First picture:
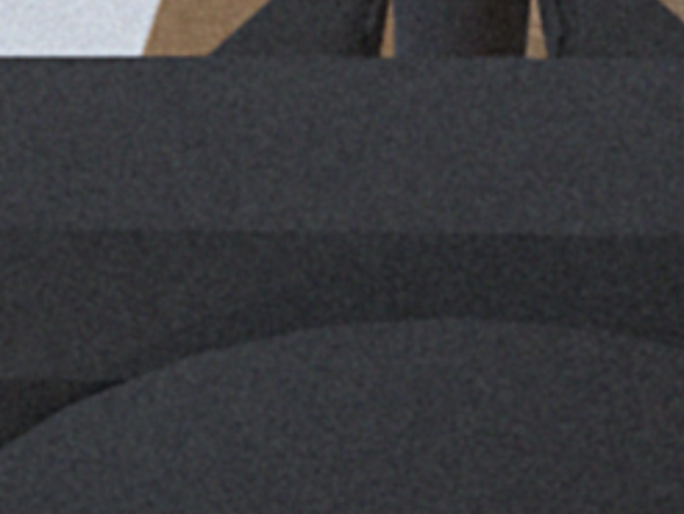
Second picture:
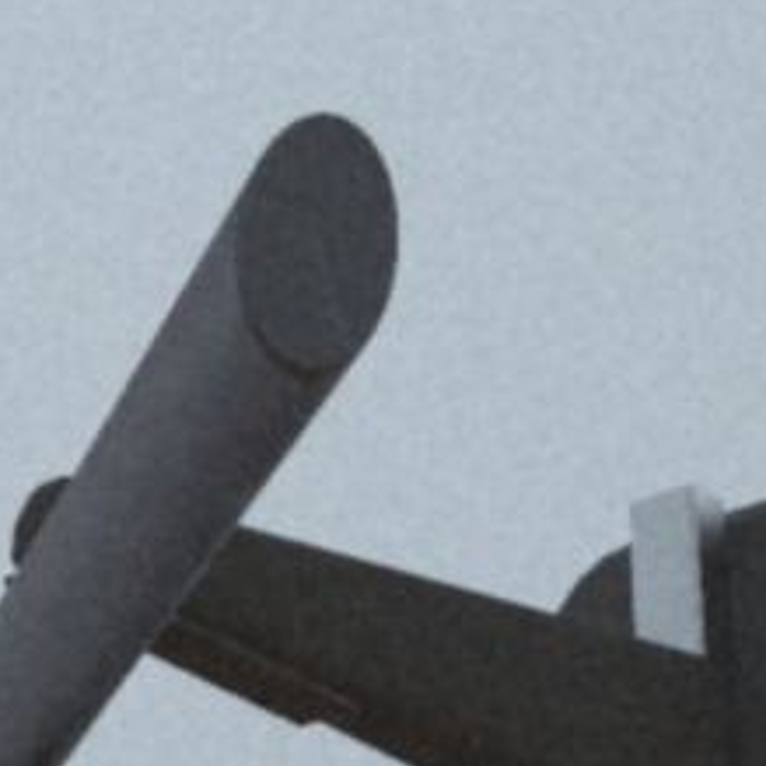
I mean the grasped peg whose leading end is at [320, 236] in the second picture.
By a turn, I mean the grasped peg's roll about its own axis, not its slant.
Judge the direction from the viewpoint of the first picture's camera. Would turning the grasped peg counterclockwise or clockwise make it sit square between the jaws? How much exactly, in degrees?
clockwise, 7°
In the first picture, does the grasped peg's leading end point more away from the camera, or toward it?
away
